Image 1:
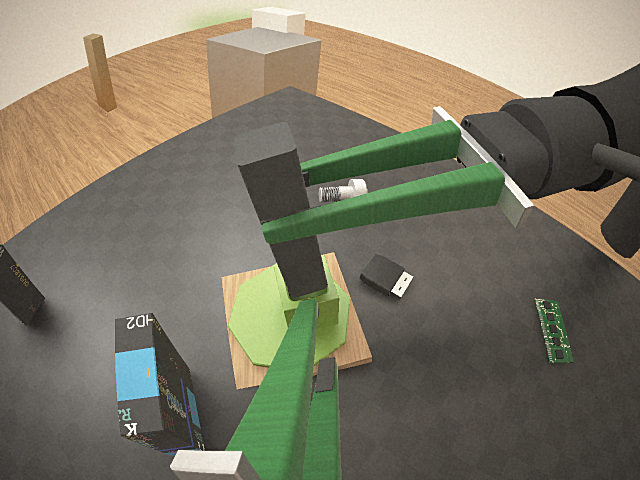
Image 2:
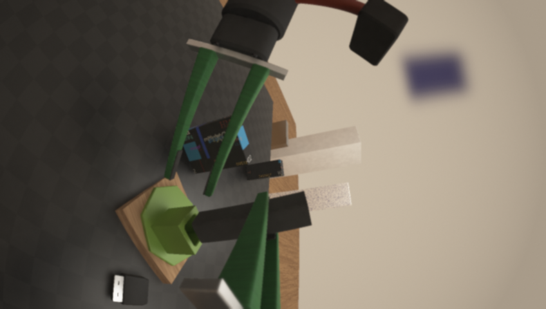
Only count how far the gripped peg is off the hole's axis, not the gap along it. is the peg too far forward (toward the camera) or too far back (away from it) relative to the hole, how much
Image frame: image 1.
too far forward, 2.8 mm

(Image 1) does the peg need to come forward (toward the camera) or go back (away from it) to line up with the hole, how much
back, 2.8 mm

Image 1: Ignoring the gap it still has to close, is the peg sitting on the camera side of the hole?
Yes

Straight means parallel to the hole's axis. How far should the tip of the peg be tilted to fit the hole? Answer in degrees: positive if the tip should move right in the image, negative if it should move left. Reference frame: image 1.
-6.4°

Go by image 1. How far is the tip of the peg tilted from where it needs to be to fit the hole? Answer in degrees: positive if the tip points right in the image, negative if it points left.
+6.4°

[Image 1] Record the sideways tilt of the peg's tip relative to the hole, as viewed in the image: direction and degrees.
Right, 6.4°
